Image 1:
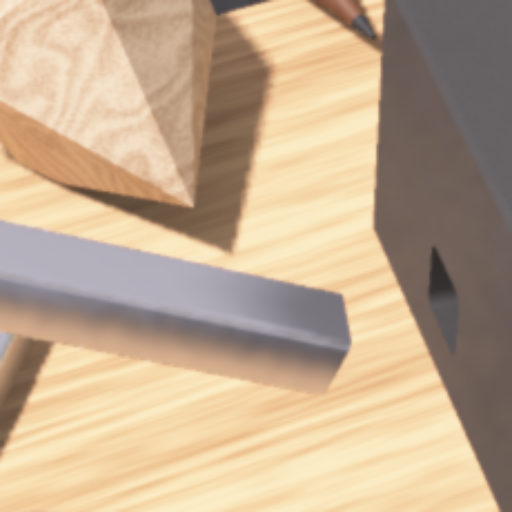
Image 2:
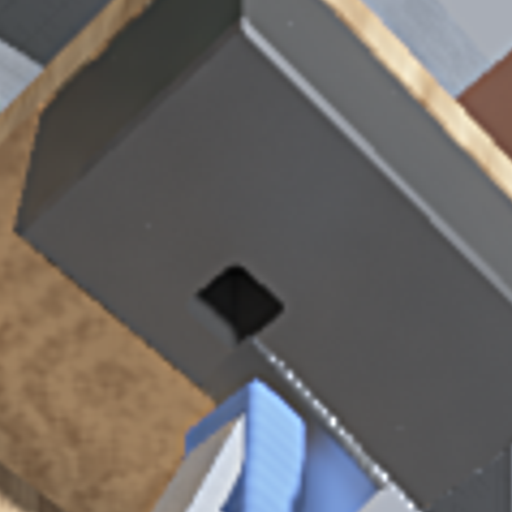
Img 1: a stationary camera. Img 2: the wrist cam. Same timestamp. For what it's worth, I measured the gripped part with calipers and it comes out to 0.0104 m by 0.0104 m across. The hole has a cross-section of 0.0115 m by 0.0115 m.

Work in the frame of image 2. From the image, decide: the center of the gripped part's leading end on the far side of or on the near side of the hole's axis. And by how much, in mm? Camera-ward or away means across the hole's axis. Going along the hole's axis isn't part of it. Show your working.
Image 2: tip at [250, 384], hole at [235, 307]
Image 1: tip at [331, 344], hole at [443, 300]
Let g be the gap along the axis, d the offset away from image 2's camera, and s the offset to the right in image 2
s ≈ 2.2 mm
In image 2 it looks 10.9 mm out along the axis: 0.51 g + 0.86 d - 0.01 s = 10.9
In image 1 it looks 15.3 mm out along the axis: 0.97 g - 0.26 s = 15.3
Solving: g = 16.4 mm, d = 3.0 mm
So: 3.0 mm to the far side

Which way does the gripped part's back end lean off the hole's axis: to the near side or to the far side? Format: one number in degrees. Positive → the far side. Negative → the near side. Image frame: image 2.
-22

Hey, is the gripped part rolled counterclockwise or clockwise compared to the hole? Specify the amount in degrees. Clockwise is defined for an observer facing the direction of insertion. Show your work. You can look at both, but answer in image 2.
Across its tip, its midline runs from [224, 409] to [275, 358]
Matched to the hole, that would run from [225, 410] to [275, 357]
So it's rolled about 1° clockwise
So: 1° clockwise

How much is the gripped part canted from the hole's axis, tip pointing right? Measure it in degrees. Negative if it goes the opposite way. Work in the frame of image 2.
-9

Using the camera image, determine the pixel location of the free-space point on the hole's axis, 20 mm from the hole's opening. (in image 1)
[298, 328]

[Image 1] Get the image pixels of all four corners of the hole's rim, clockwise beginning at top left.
[432, 240], [459, 298], [454, 360], [428, 301]

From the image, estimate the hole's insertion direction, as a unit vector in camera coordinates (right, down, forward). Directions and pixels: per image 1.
[0.95, -0.16, 0.28]

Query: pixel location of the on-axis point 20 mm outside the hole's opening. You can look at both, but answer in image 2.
[234, 380]

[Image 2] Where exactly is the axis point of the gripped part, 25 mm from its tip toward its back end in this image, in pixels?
[280, 423]

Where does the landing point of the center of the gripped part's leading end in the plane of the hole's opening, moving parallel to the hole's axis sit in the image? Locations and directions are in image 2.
[249, 323]

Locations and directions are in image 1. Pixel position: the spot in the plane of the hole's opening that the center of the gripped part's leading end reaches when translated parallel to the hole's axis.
[451, 321]
